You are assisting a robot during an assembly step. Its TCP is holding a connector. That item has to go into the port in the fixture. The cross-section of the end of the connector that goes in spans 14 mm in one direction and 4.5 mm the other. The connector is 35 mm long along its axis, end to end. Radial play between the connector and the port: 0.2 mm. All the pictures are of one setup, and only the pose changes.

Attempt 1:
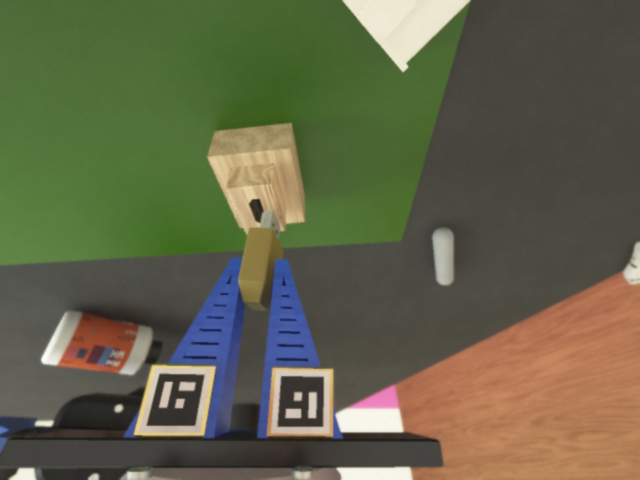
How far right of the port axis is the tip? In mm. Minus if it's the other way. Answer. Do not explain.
+5.3
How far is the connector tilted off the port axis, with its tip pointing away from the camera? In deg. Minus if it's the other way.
-14.5
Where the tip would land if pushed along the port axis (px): (271, 214)

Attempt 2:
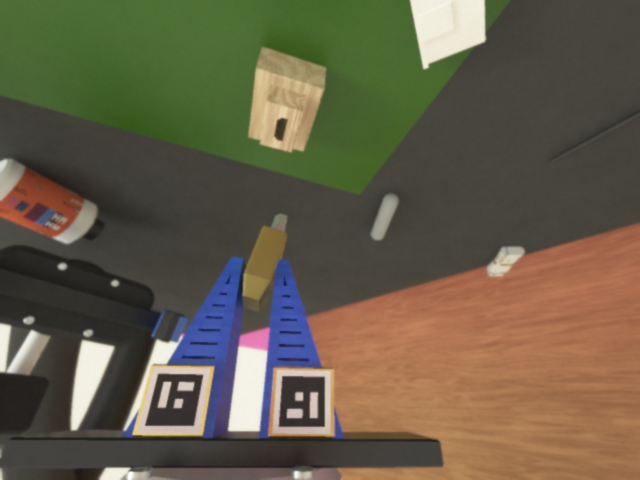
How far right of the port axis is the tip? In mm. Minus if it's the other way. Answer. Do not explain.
+6.4
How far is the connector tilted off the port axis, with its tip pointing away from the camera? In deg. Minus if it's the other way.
+1.3
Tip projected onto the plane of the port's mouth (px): (293, 131)

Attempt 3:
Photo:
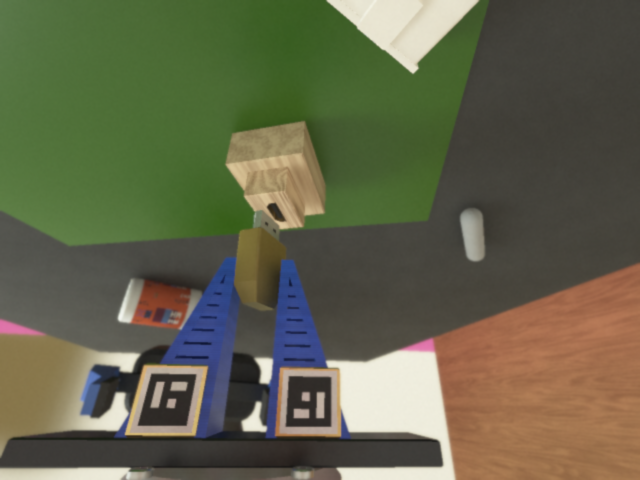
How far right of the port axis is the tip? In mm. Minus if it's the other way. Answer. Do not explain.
-3.6
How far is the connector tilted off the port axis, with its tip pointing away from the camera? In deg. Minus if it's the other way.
-3.3
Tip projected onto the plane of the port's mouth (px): (267, 206)

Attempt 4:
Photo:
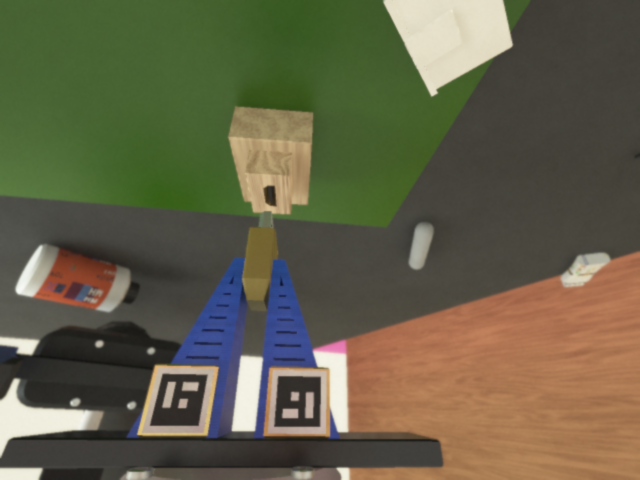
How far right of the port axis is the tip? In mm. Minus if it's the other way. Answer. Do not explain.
0.0
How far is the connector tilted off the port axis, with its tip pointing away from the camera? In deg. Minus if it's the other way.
0.0
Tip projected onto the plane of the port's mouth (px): (270, 196)

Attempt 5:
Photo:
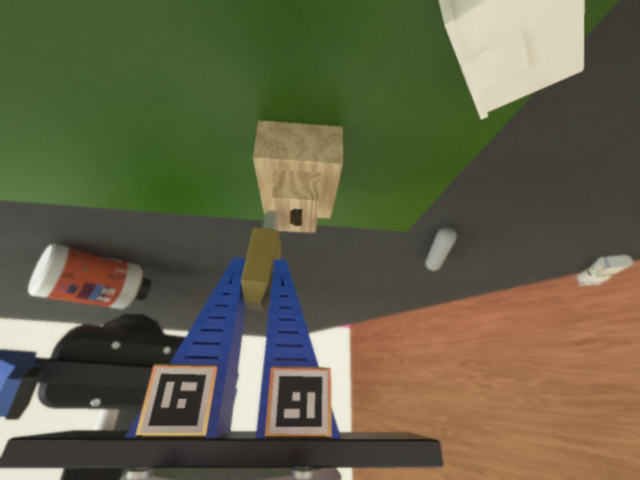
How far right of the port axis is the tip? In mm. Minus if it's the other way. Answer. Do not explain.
-8.9
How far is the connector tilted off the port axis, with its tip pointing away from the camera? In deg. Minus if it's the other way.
0.0
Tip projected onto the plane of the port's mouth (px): (272, 218)

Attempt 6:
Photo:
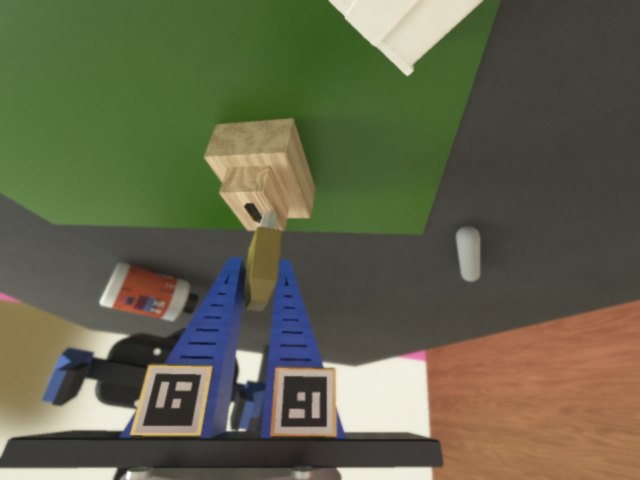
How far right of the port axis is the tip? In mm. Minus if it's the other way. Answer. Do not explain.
+5.3
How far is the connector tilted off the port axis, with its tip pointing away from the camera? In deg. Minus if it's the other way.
+1.8
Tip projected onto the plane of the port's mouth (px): (267, 219)

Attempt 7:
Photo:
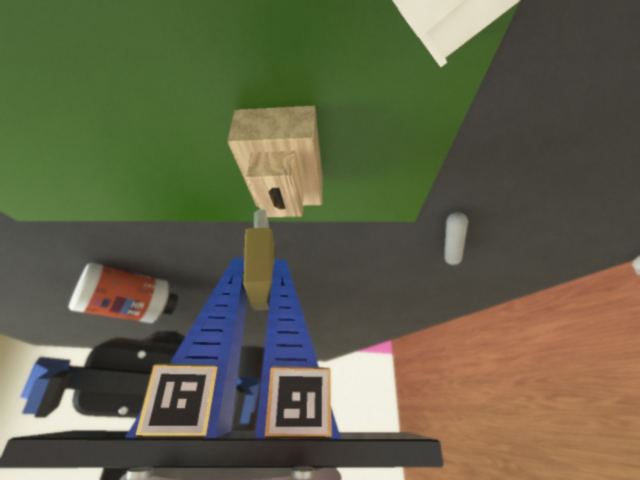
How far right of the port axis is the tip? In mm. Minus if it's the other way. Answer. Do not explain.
-5.1
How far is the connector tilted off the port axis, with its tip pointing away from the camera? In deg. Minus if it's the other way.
-4.2
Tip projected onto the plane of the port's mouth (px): (263, 202)
